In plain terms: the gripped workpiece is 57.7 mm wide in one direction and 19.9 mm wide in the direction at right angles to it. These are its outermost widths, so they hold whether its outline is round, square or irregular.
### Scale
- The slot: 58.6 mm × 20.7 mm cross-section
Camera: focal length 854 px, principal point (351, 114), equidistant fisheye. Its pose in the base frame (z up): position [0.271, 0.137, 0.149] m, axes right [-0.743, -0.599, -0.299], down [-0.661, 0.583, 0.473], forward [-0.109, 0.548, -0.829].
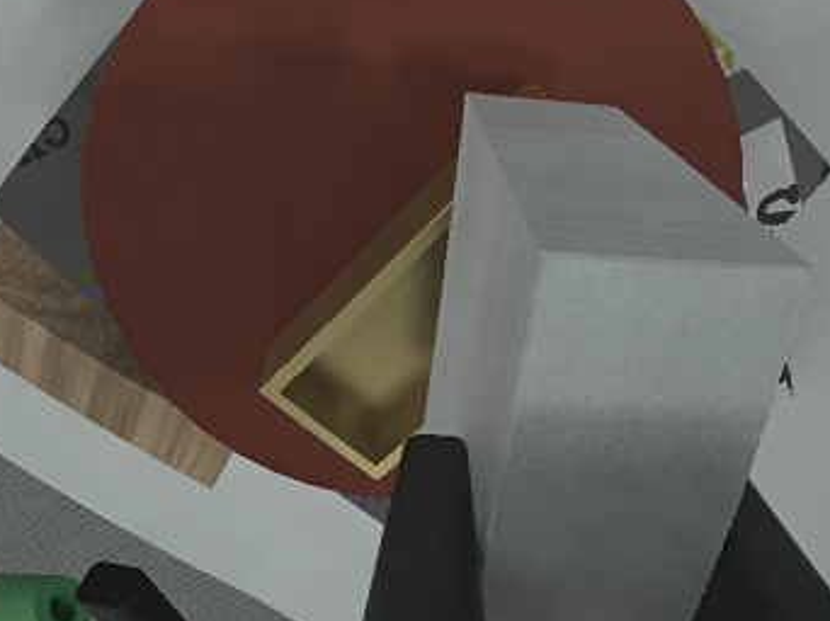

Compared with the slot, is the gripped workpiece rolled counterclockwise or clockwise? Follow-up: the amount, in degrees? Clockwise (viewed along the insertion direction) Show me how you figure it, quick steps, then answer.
Across its leading end, its midline runs from (440, 300) to (581, 309)
Matched to the slot, that would run from (460, 260) to (560, 347)
So it's rolled about 37° counterclockwise
=> 37 degrees counterclockwise
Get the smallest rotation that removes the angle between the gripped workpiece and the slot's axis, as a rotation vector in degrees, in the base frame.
[0, 0, 0]
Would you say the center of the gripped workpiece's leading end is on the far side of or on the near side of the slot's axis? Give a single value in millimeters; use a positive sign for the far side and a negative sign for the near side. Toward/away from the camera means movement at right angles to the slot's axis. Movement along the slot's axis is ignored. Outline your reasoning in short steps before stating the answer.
Leading end at (512, 305), slot at (458, 310)
Gap along the axis ≈ 9.5 mm
Pushed straight in, it lands at (503, 278)
Its miss has a component of 19.8 px to the near side
Scale that way ≈ 6.07 px/mm
Offset = 19.8 / 6.07 = 3.3 mm
=> -3.3
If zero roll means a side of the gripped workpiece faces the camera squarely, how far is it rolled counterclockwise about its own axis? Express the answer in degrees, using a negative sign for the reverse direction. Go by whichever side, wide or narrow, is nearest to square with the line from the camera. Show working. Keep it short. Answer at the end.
Across its leading end, its midline runs from (440, 300) to (581, 309)
Square to the camera, that would run from (443, 327) to (580, 282)
So it's rolled about 24° clockwise
=> -24
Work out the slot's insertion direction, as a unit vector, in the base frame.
[0.00, 0.39, -0.92]
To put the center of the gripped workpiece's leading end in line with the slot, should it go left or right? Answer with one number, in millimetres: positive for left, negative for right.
+7.7
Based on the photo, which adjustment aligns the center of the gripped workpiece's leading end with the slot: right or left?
Left
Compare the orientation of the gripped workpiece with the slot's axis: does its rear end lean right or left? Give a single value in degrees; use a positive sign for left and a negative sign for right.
0
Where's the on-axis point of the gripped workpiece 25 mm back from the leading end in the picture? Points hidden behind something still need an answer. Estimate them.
(540, 398)
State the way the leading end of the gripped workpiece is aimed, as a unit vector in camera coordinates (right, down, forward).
[0.04, -0.21, 0.98]
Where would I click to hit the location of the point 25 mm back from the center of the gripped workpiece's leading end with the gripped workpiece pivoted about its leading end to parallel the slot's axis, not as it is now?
(541, 398)
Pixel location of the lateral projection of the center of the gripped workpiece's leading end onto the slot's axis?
(462, 339)
